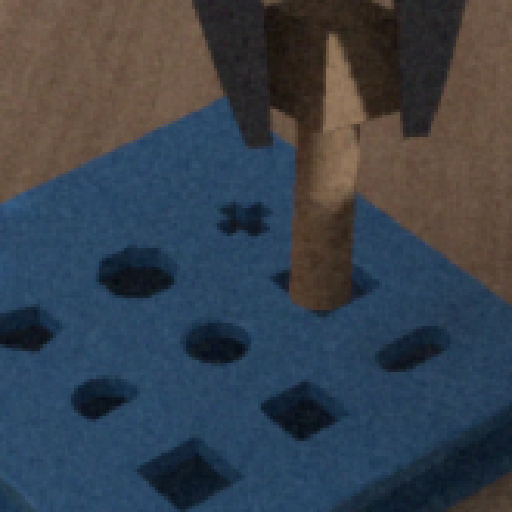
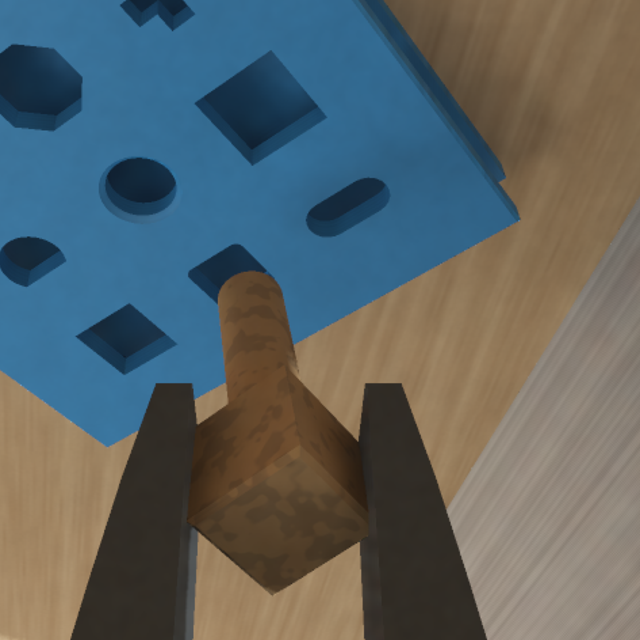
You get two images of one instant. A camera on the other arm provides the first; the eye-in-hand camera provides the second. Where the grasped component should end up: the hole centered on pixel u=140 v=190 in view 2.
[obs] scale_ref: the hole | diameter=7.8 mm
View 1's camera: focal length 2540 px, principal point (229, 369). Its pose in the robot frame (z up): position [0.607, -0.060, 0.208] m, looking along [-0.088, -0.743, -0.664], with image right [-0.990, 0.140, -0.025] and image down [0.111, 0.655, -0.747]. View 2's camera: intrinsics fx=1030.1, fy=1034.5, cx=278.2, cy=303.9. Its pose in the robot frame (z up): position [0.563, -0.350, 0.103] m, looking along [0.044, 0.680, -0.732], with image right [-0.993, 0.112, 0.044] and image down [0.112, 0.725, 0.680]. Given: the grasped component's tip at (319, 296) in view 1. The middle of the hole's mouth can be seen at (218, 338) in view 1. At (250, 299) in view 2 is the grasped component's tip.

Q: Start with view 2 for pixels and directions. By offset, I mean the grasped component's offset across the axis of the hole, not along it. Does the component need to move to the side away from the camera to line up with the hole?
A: No

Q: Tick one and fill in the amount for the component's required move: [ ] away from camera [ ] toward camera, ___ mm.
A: Toward camera, 5 mm

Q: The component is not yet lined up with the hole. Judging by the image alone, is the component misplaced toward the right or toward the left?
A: Toward the right

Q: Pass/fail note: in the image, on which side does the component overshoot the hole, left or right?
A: Right

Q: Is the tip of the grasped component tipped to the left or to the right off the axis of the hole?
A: Left

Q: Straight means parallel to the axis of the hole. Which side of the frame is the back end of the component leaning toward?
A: Right

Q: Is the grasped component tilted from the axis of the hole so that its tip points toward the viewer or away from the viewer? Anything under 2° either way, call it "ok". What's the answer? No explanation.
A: Away

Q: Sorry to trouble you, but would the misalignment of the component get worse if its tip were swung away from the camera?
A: Yes
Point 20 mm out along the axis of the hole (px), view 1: (213, 204)
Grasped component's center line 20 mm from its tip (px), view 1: (327, 134)
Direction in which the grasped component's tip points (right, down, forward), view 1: [-0.03, 0.87, 0.49]
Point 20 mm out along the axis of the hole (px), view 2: (129, 318)
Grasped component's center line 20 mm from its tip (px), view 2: (268, 414)
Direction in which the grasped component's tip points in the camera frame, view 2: [-0.10, -0.51, 0.85]
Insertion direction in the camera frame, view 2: [-0.04, -0.68, 0.73]
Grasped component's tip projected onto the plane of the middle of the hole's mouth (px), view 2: (248, 232)
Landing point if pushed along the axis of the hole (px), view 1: (319, 370)
